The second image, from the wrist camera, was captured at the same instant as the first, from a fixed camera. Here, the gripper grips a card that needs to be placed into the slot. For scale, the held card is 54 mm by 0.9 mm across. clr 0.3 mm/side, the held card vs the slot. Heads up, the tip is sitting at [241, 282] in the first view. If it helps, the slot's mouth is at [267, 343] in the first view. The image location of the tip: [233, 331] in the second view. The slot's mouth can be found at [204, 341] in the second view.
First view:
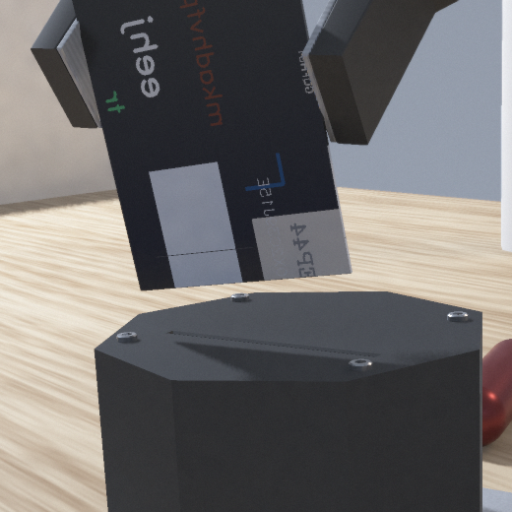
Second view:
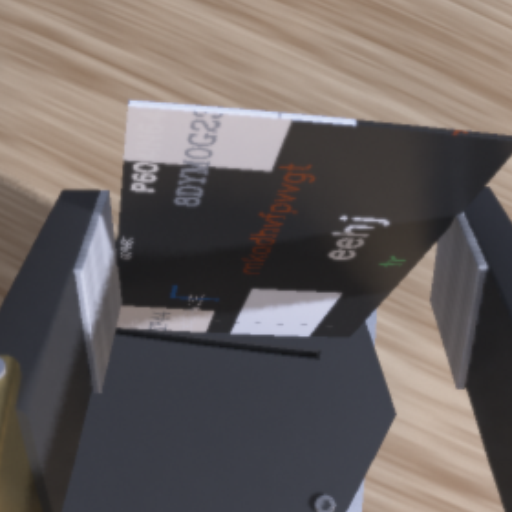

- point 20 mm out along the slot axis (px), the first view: [263, 254]
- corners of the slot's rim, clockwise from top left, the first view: [172, 333], [176, 331], [374, 354], [371, 355]
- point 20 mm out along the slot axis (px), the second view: [205, 322]
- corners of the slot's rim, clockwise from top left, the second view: [96, 324], [314, 351], [314, 357], [95, 330]
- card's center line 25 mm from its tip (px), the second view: [253, 291]
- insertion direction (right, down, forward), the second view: [-0.04, 0.38, 0.92]
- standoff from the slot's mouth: 13 mm
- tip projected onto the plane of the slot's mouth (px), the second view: [230, 344]
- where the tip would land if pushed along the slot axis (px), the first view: [244, 340]

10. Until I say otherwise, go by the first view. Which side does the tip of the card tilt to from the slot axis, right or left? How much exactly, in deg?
9° right

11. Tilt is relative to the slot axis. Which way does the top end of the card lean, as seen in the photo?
Left

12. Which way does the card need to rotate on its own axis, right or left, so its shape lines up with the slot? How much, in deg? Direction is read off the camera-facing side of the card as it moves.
6° left

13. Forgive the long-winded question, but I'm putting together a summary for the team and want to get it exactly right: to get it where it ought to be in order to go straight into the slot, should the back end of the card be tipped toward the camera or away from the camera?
Away

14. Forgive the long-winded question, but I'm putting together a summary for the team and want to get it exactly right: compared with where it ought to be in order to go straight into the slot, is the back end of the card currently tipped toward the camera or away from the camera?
Toward

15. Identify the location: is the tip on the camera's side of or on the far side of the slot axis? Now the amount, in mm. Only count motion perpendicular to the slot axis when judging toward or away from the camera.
3 mm to the far side

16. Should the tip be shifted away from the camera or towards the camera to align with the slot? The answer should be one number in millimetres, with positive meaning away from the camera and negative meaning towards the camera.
-3

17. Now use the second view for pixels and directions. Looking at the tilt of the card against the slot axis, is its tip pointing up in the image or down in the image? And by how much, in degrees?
6° down

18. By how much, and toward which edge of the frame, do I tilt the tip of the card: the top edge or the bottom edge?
6° toward the top edge

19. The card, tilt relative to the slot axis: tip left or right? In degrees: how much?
7° left

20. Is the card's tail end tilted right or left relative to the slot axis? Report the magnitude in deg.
7° right
